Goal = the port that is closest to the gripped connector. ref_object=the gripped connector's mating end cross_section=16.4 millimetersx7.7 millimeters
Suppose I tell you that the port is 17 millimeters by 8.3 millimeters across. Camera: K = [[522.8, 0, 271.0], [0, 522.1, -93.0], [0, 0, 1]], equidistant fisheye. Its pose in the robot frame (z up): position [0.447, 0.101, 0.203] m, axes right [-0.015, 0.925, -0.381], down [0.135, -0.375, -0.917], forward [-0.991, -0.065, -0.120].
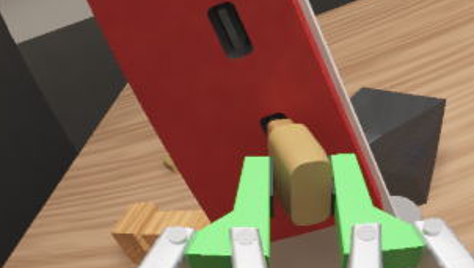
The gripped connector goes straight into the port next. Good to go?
No. Tilt the gripped connector's back end 17° to the left and 7° further from the camera, pivoting on its tip. Turn it 22° anticlockwise, as seen from its back end. Then guide it straight in.
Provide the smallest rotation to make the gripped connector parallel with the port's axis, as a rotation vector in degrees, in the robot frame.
[0, -1, -18]
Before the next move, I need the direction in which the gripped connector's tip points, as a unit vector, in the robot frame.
[-0.96, -0.28, 0.01]
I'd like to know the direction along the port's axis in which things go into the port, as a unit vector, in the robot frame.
[-1.00, 0.04, 0.00]
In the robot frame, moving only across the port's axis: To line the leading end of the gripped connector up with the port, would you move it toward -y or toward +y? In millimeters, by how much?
0.0 mm
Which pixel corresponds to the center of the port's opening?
[281, 136]
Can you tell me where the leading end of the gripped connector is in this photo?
[280, 143]
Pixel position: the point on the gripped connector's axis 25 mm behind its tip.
[306, 186]
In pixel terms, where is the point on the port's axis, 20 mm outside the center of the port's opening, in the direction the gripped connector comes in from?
[278, 176]
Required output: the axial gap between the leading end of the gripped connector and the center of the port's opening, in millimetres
4.1 mm
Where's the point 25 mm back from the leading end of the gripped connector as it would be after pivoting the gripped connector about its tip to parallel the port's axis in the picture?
[277, 196]
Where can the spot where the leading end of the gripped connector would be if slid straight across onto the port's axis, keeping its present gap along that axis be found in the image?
[280, 144]
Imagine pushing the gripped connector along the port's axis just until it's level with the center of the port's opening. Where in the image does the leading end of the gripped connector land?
[280, 136]
